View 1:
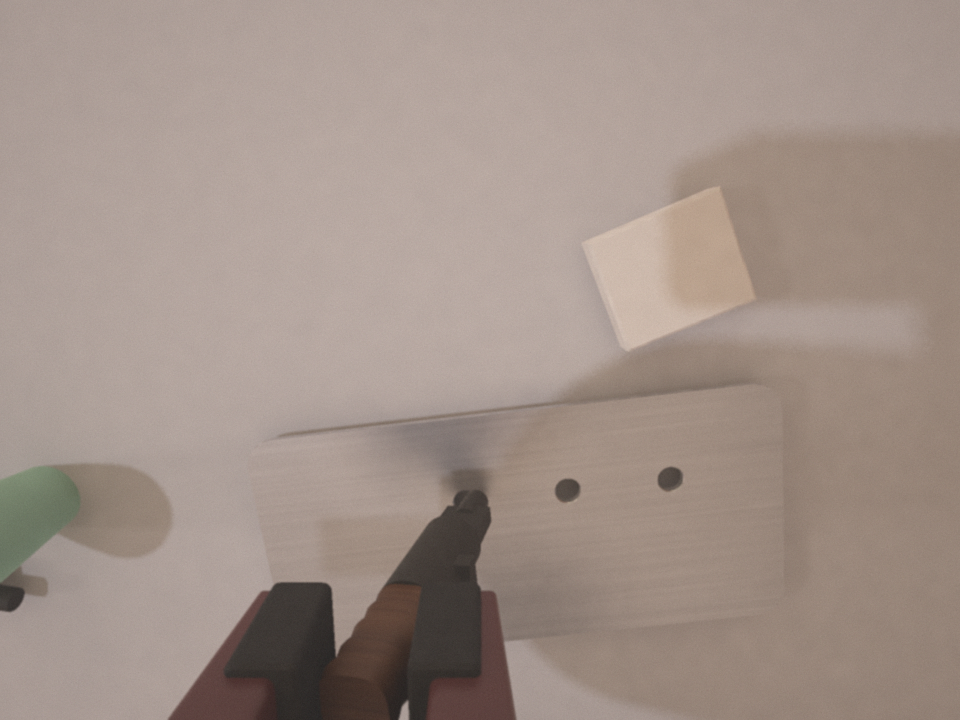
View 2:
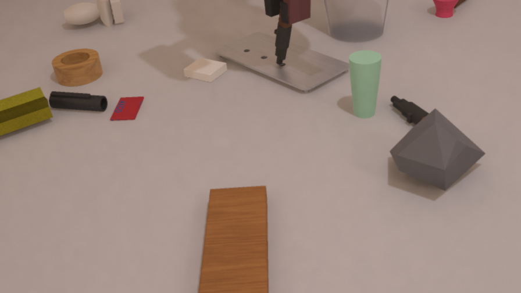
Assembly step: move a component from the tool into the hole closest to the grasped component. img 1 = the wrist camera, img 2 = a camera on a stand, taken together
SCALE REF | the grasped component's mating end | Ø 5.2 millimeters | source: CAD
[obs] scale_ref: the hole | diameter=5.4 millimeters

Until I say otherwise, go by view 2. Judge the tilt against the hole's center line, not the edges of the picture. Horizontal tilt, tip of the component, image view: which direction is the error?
Left
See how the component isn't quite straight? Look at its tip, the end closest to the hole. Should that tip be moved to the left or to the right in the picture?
Right
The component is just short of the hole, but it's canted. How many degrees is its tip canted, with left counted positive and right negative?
+9.9°
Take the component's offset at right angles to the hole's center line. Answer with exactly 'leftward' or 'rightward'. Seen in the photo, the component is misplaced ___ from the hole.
leftward
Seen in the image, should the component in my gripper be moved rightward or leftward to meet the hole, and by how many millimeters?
Rightward, 2.2 mm
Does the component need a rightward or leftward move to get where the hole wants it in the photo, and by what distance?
Rightward, 2.2 mm
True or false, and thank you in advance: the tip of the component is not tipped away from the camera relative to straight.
False
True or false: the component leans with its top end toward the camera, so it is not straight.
True
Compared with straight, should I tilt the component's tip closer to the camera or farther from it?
Closer to the camera.
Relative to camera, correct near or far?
Near
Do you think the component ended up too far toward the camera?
No
